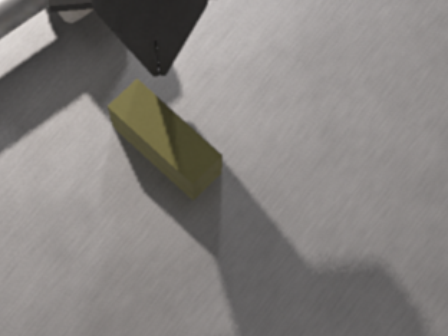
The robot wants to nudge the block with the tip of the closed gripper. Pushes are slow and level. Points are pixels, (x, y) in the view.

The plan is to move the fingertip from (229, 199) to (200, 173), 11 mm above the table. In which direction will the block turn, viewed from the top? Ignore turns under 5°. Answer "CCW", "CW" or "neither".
neither
